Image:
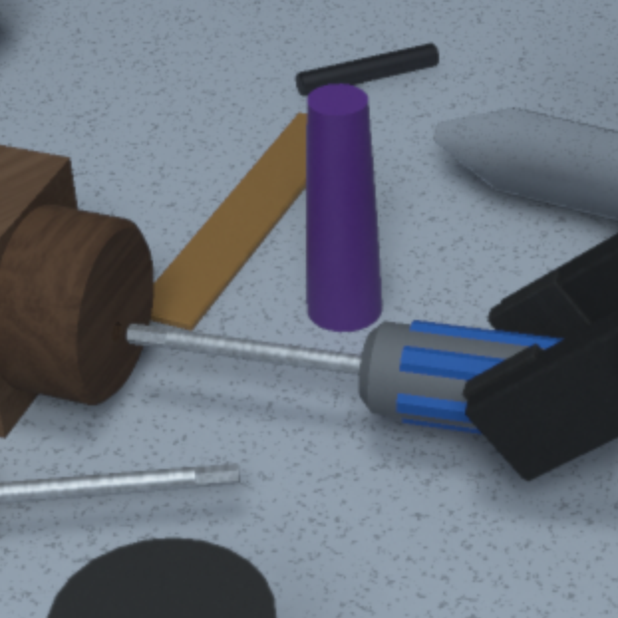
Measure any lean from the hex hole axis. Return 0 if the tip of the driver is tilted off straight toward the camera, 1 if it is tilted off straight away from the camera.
0

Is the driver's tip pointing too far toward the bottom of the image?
Yes

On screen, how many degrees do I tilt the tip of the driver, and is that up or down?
4°, up
